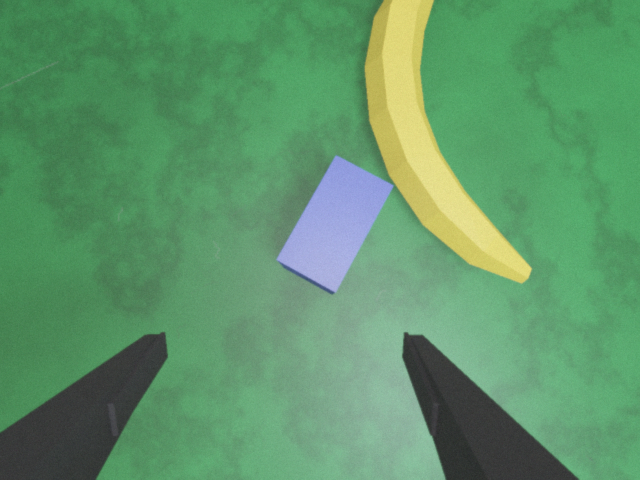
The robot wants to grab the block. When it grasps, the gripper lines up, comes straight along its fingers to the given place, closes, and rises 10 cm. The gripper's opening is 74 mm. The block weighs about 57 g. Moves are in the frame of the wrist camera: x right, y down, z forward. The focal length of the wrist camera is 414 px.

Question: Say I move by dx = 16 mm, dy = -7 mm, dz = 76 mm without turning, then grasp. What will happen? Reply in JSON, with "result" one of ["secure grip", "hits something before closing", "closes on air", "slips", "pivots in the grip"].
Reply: {"result": "slips"}

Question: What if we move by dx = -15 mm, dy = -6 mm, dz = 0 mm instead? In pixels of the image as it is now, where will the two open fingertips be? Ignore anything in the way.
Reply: (119, 326) and (355, 326)
